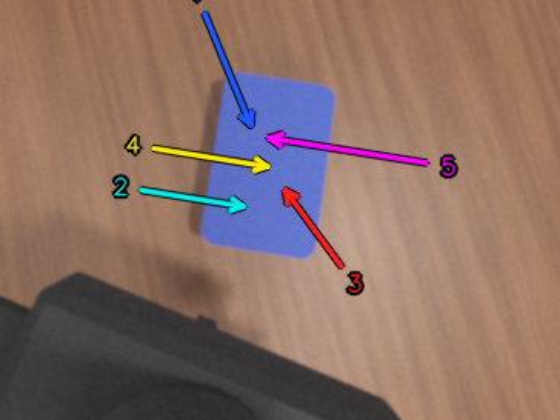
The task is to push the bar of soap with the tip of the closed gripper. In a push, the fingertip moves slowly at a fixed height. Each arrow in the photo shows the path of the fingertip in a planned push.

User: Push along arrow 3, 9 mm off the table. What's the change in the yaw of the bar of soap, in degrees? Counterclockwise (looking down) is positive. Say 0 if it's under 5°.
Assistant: -13
